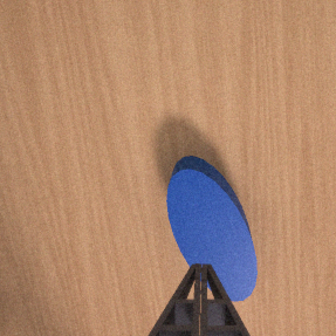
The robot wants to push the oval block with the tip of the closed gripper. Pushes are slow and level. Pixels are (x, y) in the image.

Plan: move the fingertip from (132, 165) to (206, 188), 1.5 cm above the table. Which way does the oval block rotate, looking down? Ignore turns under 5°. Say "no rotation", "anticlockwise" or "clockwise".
clockwise
